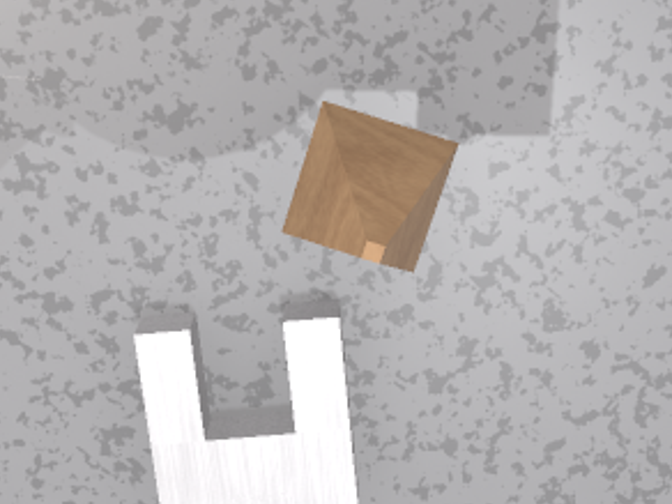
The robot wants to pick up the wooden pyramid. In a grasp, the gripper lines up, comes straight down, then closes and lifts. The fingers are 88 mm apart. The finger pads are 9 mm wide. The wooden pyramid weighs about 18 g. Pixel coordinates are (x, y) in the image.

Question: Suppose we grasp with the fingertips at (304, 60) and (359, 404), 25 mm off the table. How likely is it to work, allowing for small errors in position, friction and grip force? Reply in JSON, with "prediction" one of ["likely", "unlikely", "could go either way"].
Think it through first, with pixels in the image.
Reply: Way in: clear.
The fingers overlap it by 25 mm from their tips.
They meet a corner or a slope.
That's too steep for friction to hold.
Answer: {"prediction": "unlikely"}
